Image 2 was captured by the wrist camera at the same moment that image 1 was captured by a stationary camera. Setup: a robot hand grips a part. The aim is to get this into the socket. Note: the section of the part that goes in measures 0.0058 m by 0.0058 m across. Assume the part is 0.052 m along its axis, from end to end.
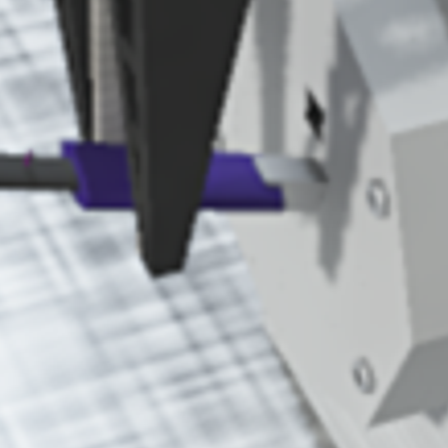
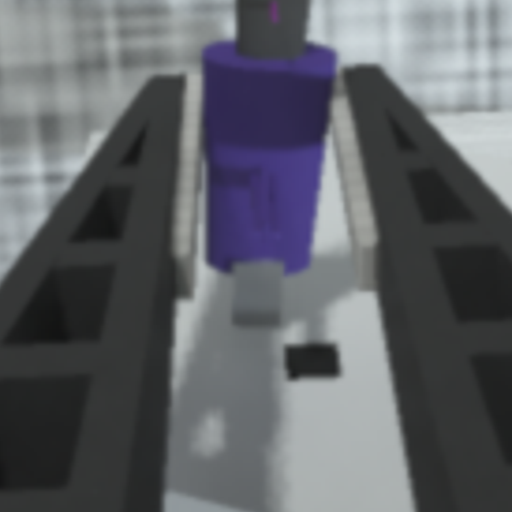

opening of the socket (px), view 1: (314, 115)
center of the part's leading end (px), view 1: (318, 185)
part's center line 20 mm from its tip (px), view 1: (195, 180)
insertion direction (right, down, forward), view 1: [0.90, -0.29, 0.33]
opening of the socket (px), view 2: (312, 360)
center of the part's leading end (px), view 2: (254, 307)
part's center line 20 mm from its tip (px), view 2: (262, 185)
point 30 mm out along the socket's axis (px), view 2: (300, 119)
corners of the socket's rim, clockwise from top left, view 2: (284, 344), (336, 342), (341, 377), (286, 379)
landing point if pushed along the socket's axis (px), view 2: (255, 321)
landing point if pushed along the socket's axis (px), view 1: (329, 182)
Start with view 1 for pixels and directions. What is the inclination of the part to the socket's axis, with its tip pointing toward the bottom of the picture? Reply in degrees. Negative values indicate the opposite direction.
15
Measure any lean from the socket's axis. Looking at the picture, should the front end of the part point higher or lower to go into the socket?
higher
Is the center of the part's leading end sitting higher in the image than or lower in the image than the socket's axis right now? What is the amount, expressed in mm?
lower, 10.1 mm
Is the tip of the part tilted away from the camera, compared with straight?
Yes
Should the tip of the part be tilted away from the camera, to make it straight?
No
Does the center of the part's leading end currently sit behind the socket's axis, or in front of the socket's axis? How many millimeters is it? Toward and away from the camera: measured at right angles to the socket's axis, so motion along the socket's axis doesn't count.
behind, 0.7 mm
